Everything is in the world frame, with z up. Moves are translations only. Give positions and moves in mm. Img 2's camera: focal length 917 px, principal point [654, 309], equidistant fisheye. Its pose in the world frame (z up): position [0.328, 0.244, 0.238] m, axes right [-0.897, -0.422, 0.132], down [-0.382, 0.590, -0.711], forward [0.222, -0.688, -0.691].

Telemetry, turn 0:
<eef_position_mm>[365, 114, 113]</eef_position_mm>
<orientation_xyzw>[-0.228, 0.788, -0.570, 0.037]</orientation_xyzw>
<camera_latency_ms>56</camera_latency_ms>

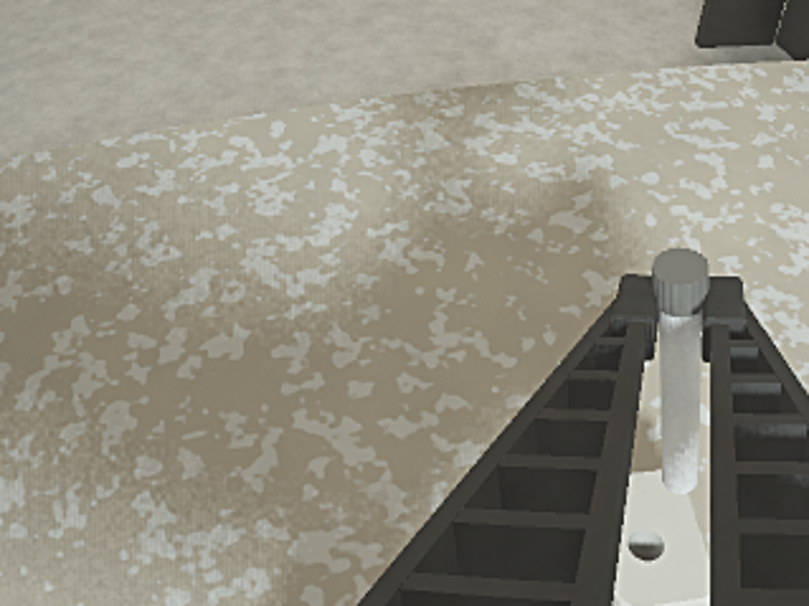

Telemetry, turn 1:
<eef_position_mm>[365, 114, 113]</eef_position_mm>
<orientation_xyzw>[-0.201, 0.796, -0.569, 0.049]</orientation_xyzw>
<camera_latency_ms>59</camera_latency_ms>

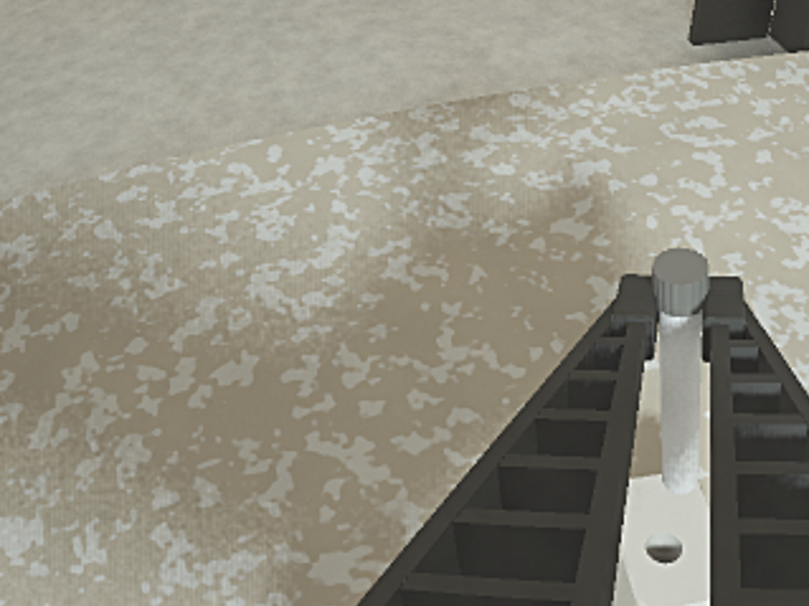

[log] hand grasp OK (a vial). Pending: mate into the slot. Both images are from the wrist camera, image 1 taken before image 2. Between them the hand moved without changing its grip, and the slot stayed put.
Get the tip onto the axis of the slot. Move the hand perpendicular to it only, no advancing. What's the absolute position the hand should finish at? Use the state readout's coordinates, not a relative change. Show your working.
Now at [365, 114, 113]
Move by [-1, 4, 0]
x: 365 - 1 = 364
y: 114 + 4 = 118
z: 113 + 0 = 113
Answer: [364, 118, 113]
